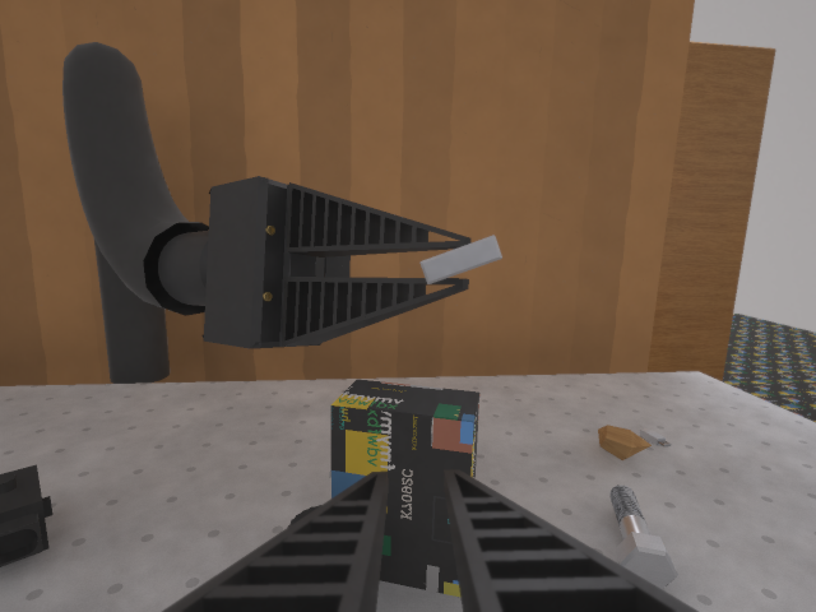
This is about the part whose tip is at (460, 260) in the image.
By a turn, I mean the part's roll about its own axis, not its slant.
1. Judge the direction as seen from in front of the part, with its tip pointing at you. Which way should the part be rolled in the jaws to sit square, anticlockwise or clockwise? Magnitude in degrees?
Clockwise, 22 degrees
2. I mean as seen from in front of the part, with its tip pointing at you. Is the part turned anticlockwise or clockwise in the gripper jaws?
Anticlockwise
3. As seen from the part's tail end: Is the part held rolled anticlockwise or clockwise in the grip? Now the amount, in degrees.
Clockwise, 22 degrees
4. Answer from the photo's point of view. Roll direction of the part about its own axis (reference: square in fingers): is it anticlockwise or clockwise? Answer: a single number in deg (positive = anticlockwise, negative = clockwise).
22
